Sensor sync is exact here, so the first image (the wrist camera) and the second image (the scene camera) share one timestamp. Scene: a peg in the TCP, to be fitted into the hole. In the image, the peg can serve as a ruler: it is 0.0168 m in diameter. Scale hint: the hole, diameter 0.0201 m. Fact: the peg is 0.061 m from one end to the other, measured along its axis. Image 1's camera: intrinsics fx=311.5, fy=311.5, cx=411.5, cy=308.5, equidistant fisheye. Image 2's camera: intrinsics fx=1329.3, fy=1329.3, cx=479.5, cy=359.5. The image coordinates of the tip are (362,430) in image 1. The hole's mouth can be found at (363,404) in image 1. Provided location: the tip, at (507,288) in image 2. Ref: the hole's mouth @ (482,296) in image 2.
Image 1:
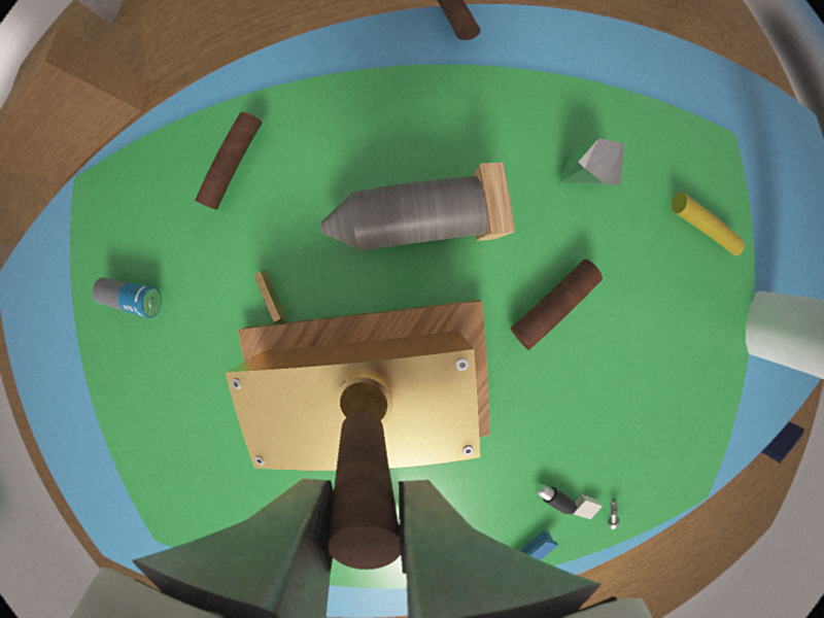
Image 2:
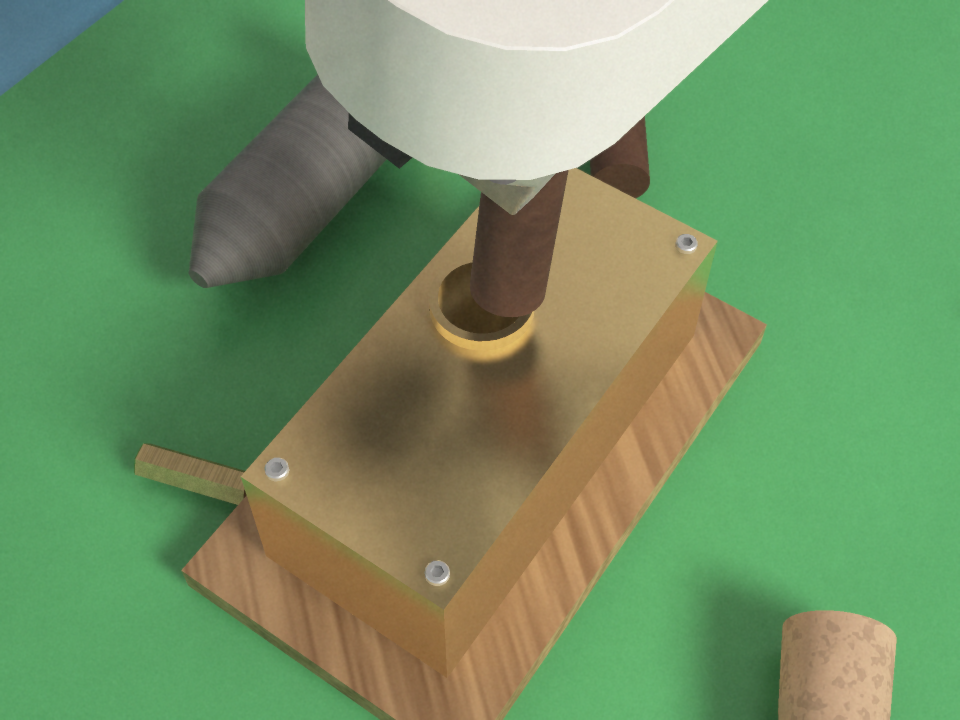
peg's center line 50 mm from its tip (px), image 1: (364,518)
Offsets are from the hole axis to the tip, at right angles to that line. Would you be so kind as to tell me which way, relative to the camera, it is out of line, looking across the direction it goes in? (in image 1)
Away from the camera
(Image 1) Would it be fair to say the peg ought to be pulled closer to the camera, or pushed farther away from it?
pulled
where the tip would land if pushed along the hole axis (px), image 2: (506,312)
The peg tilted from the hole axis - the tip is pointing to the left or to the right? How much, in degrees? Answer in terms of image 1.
left, 8°
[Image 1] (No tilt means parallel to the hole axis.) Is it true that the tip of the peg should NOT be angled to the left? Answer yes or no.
yes
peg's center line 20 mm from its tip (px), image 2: (517,224)
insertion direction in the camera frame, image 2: [0.00, 0.54, 0.84]
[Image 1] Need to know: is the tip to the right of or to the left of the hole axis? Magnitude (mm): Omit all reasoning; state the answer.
right, 2.7 mm
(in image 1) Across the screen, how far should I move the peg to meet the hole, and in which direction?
2.7 mm to the left
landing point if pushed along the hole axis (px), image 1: (365,419)
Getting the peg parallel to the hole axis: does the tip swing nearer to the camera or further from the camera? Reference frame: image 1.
nearer
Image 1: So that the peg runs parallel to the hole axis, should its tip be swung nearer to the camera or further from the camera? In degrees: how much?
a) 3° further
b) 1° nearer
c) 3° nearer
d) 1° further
c
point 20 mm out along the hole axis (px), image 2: (482,243)
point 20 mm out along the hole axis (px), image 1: (355,427)
